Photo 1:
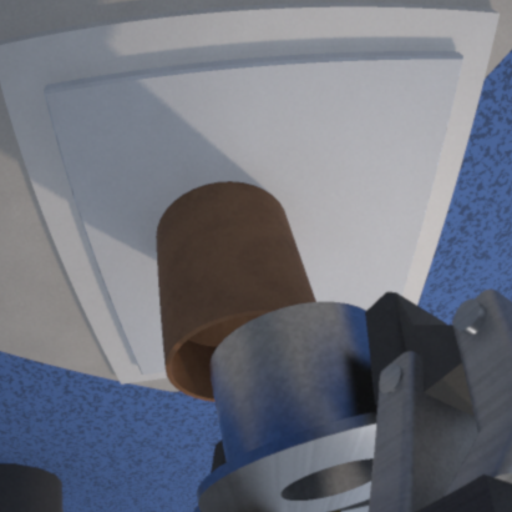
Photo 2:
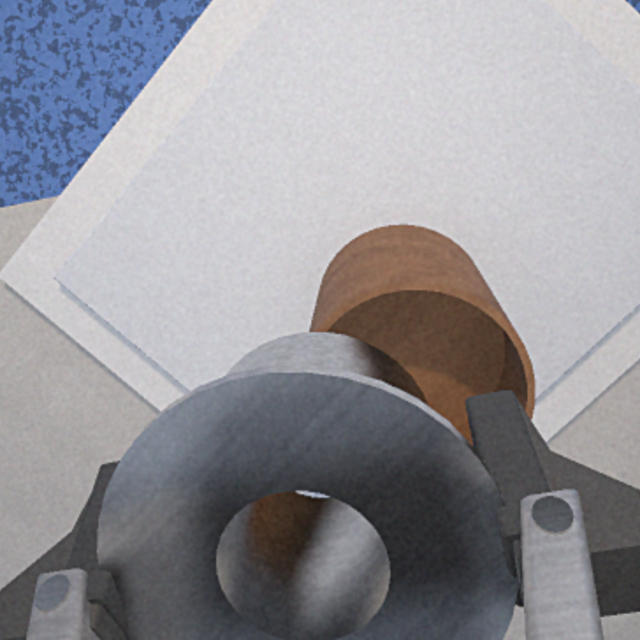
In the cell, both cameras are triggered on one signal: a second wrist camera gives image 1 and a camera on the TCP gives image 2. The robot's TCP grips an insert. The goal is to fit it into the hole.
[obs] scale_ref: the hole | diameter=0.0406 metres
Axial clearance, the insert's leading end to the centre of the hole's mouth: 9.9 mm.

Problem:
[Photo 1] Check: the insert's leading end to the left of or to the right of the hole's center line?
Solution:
right
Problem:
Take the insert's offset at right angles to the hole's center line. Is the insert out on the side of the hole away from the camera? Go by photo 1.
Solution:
No
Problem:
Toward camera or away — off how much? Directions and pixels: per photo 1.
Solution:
13.2 mm toward the camera.
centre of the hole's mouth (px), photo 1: (249, 362)
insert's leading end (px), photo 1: (297, 358)
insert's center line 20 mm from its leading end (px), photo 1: (321, 436)
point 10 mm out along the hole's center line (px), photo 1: (256, 395)
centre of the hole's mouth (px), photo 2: (415, 394)
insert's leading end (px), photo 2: (319, 440)
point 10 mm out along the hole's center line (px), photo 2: (419, 422)
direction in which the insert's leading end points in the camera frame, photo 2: [0.09, -0.20, 0.98]
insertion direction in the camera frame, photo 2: [0.09, -0.20, 0.98]
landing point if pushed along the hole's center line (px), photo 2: (323, 411)
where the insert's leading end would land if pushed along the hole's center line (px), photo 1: (287, 323)
